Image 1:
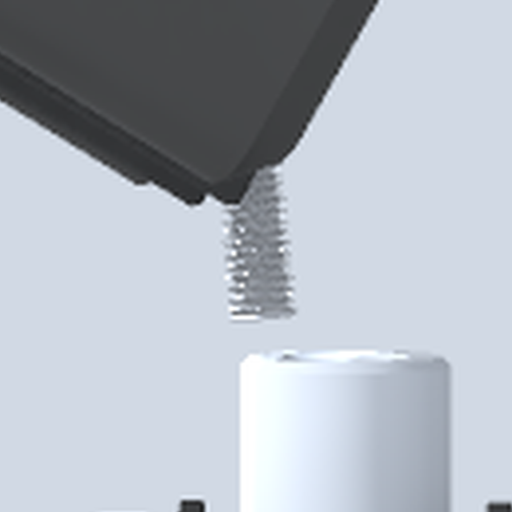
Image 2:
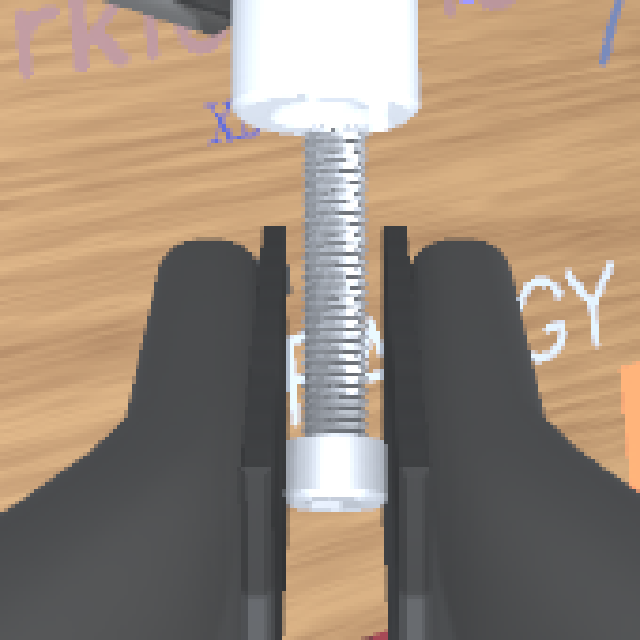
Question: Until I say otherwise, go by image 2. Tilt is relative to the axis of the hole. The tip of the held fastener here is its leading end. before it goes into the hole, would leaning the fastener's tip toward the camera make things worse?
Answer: no

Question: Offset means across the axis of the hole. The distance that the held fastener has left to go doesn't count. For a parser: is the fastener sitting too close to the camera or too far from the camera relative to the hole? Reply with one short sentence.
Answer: It is too close to the camera.
